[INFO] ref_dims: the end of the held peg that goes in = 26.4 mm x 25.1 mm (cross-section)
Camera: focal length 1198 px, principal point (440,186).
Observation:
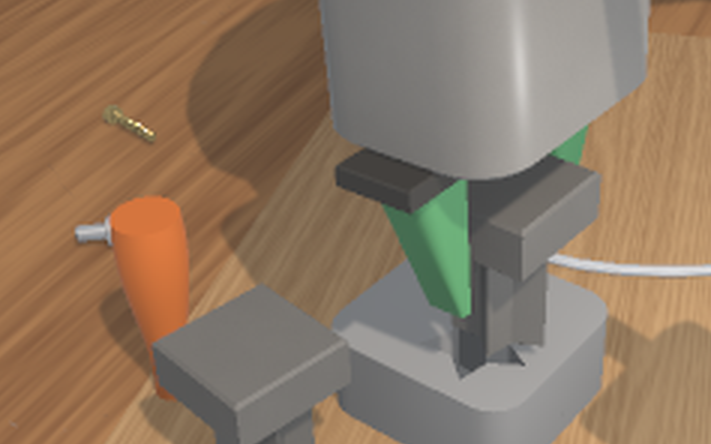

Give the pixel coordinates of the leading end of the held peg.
(502,327)
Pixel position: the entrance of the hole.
(477,343)
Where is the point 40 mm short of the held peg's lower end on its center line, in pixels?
(504,207)
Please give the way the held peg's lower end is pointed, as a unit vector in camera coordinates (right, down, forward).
[0.01, 0.84, 0.54]
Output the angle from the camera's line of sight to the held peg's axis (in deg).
51 deg
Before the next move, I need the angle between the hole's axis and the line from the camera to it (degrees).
50 deg
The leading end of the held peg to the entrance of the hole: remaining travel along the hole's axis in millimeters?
5 mm
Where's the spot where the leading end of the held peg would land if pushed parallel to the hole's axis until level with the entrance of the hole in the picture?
(502,342)
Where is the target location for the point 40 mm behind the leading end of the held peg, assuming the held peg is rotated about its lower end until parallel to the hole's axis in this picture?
(504,207)
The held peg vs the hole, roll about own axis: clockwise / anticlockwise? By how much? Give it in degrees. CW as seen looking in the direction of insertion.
Clockwise, 1 deg
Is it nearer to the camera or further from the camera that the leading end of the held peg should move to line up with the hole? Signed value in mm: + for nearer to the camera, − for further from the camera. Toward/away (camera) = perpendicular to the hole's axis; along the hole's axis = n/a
0
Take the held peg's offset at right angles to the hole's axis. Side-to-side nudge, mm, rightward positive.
-7 mm
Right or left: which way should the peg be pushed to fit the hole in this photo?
It should be pushed to the left.
